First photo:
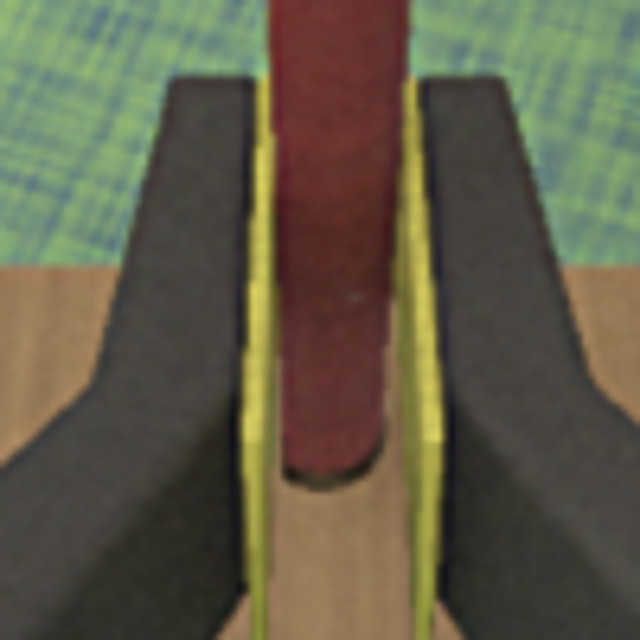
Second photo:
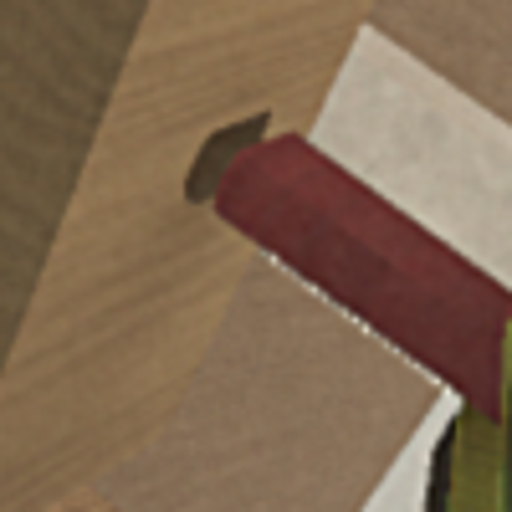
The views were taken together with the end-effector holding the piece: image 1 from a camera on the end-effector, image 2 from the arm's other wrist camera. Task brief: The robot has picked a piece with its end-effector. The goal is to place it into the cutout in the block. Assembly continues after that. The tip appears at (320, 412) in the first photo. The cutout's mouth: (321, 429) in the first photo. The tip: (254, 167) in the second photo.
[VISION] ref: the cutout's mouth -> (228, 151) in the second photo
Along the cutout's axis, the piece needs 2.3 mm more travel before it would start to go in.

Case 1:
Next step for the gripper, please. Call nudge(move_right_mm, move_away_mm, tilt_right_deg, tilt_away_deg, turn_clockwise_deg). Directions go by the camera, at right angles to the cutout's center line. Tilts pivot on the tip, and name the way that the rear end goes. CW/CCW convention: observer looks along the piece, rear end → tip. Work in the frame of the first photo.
nudge(0.0, -0.3, 0, 0, 0)

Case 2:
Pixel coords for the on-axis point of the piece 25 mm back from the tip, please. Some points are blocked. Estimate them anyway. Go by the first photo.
(321, 255)

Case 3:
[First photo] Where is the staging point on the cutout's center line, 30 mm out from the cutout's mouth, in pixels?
(321, 239)

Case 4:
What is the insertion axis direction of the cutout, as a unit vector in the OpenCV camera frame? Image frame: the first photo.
[0.00, 0.52, 0.85]

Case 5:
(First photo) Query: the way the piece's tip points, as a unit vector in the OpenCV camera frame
[0.00, 0.52, 0.85]

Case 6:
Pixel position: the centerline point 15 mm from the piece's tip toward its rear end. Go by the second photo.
(409, 282)

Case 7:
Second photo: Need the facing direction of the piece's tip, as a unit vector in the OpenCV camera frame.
[-0.80, -0.59, 0.12]

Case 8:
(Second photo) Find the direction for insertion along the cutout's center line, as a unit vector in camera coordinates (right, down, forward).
[-0.80, -0.59, 0.12]

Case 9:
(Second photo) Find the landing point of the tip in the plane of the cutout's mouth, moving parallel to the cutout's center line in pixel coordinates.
(230, 150)

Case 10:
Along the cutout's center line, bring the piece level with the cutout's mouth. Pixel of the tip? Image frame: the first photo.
(320, 425)
